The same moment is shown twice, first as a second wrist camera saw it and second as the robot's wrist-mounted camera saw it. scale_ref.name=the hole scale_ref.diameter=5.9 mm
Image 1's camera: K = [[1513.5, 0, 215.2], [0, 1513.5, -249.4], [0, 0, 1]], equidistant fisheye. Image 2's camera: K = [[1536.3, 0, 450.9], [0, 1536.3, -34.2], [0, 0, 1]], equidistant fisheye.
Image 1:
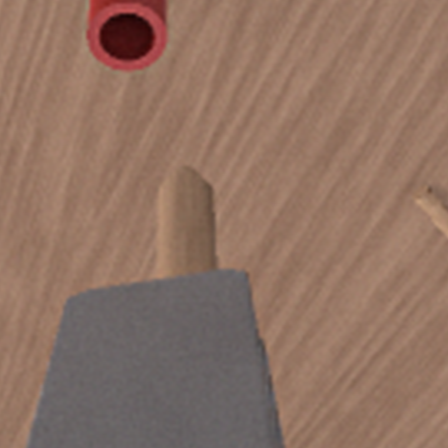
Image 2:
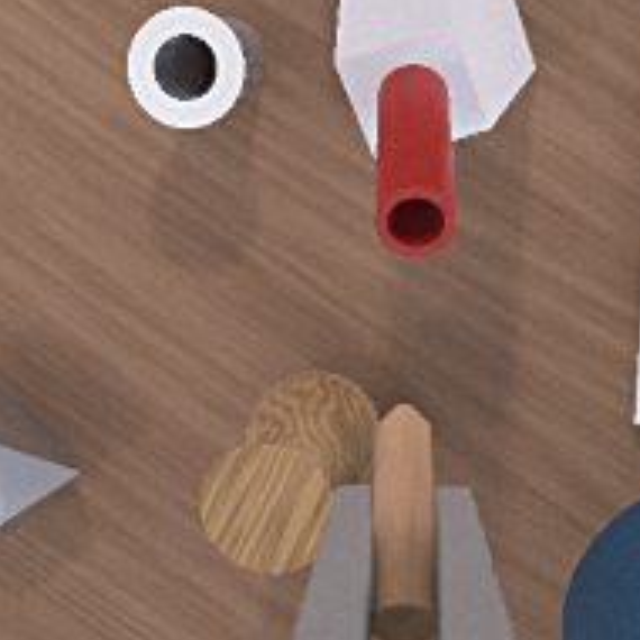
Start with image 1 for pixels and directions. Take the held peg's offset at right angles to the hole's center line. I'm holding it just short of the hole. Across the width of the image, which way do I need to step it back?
To the left.

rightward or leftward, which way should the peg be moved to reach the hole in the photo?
leftward
